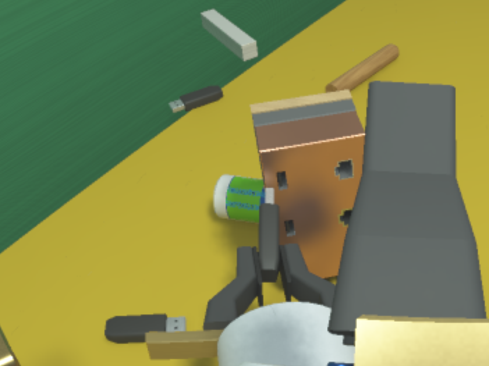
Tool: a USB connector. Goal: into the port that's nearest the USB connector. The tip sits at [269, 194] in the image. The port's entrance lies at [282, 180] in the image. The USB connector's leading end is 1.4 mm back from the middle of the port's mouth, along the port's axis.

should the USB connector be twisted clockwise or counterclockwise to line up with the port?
counterclockwise
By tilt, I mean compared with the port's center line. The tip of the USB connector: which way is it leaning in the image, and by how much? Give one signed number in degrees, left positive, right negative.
-9.5°
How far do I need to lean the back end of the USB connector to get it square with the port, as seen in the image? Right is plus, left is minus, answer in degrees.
9.5°
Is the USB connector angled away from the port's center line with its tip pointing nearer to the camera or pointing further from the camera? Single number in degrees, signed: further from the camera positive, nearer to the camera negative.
-8.7
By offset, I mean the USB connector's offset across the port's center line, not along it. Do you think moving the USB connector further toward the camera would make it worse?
No
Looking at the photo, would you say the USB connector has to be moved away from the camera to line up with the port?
No
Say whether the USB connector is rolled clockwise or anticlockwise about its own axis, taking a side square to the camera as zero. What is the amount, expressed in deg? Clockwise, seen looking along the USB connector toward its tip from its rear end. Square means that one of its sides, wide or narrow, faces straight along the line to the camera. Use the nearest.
0.6° clockwise
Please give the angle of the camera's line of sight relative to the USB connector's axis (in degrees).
50.7
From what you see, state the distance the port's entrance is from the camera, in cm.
32.7 cm
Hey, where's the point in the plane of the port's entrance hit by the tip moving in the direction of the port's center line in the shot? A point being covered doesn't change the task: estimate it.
[269, 193]
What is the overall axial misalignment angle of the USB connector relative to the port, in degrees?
12.9
